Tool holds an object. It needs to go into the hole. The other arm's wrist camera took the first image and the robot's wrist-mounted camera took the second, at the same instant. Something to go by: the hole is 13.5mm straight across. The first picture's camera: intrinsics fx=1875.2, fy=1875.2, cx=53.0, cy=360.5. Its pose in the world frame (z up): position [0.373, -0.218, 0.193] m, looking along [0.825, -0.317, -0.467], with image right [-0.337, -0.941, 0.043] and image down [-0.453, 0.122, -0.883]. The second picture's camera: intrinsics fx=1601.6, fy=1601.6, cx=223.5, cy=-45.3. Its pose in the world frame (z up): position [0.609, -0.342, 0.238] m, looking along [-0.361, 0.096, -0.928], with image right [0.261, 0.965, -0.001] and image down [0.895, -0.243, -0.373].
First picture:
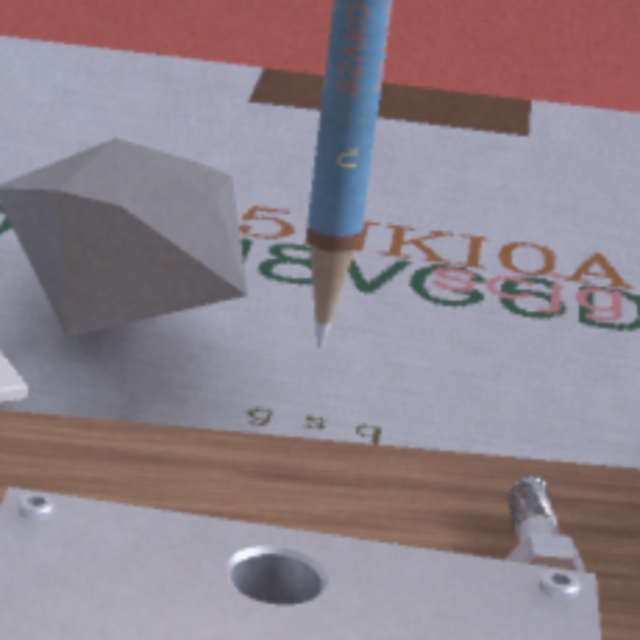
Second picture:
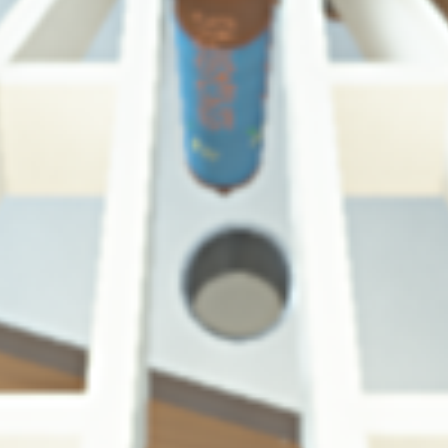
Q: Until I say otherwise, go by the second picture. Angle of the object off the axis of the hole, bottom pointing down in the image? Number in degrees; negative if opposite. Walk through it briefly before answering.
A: Bottom at (223, 194)
50 mm back along its center line: (223, 34)
If it were straight, that would be at (223, 34)
The difference has a component of 0.7 px up in the image
At about 12.88 px/mm, that's 0.7 / 12.88 = 0.1 mm
Its tail end leans asin(0.1 / 50) = 0° that way
Answer: 0
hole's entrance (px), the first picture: (276, 575)
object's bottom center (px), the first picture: (320, 347)
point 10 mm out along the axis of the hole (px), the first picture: (283, 517)
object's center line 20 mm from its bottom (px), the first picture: (336, 211)
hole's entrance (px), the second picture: (239, 280)
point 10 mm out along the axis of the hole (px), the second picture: (239, 265)
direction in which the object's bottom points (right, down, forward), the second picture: [0.00, 0.37, 0.93]
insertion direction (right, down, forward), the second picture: [0.00, 0.37, 0.93]
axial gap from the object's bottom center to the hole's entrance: 38.5 mm
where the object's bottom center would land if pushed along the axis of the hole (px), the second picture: (224, 267)
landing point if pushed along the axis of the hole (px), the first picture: (291, 581)
